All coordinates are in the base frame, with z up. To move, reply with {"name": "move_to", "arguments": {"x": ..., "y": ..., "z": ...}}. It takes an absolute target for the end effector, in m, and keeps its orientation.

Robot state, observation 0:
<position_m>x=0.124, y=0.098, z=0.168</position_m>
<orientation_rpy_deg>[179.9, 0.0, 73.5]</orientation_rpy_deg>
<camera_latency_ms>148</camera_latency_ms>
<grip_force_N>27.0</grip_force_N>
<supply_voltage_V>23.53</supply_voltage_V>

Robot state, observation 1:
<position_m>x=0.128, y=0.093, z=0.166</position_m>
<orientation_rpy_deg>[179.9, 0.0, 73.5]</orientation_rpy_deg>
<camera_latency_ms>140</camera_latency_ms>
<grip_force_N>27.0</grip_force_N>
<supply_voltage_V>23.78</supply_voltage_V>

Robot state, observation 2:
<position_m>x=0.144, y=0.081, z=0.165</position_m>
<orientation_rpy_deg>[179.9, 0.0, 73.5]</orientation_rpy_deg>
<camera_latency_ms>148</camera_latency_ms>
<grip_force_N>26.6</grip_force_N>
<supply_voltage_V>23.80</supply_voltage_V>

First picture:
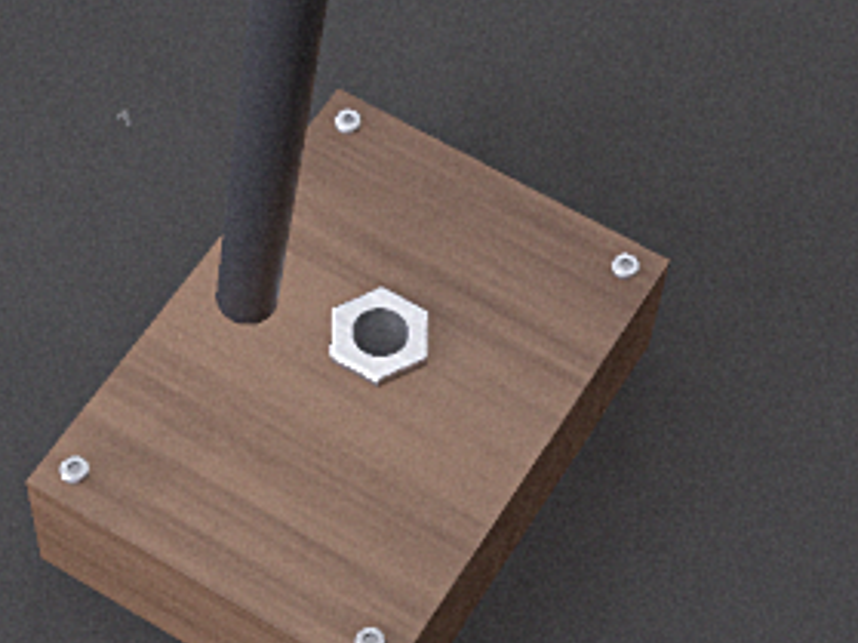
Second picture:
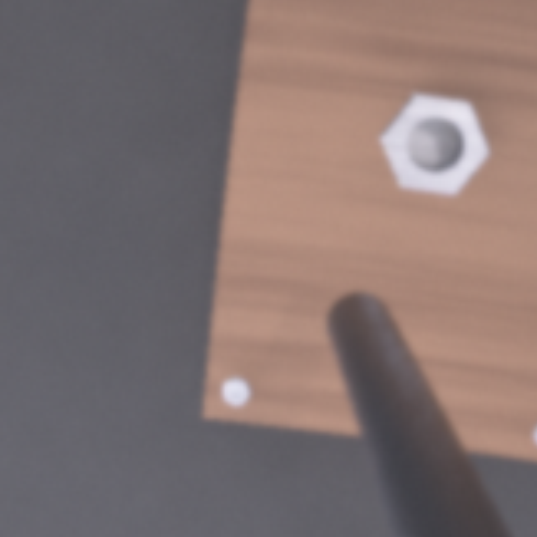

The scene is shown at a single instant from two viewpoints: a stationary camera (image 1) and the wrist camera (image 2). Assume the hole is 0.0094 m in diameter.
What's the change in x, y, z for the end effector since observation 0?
x=0.020, y=-0.017, z=-0.003
